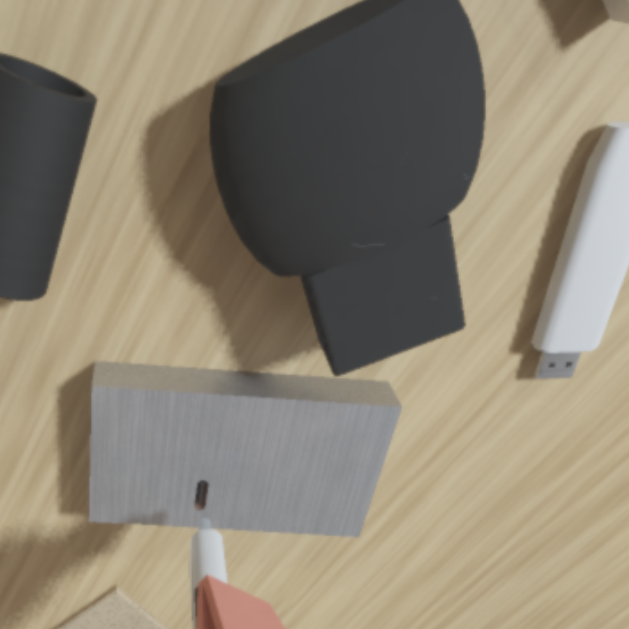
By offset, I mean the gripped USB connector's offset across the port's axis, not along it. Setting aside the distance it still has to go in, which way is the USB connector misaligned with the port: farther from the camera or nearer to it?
Farther
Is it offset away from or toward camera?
Away
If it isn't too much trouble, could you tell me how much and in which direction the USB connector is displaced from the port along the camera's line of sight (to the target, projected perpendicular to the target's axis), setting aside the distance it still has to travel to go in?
1.4 mm away from the camera
